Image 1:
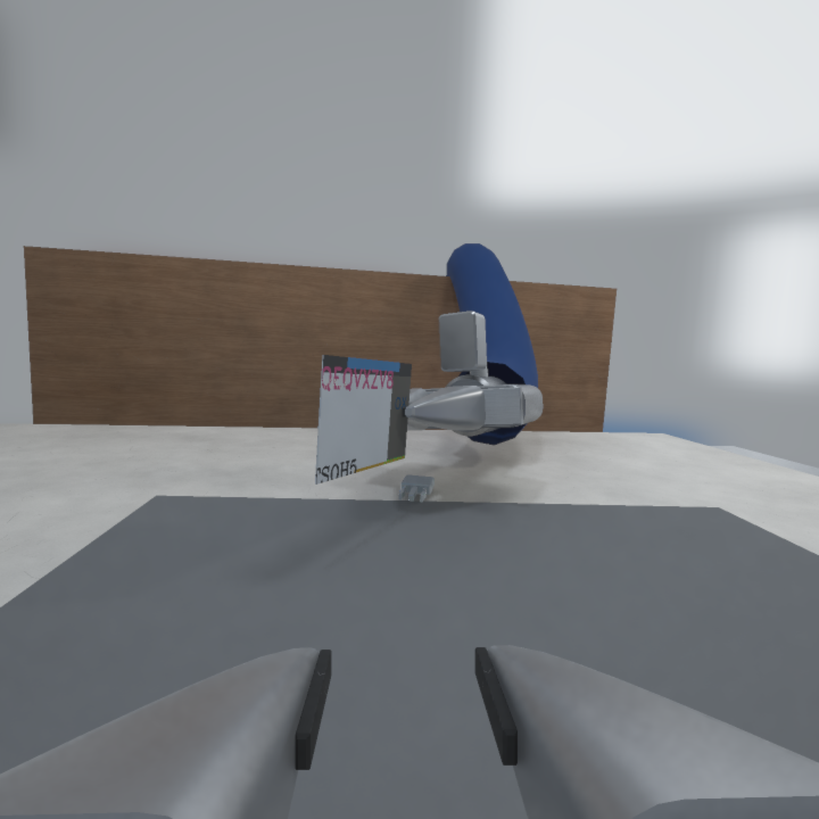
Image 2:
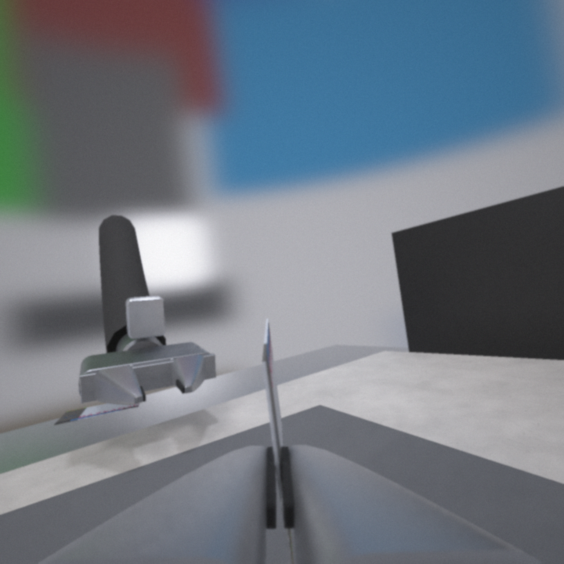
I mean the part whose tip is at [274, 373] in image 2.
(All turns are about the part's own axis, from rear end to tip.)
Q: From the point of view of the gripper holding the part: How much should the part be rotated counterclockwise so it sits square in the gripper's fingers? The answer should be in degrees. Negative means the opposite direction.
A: -8
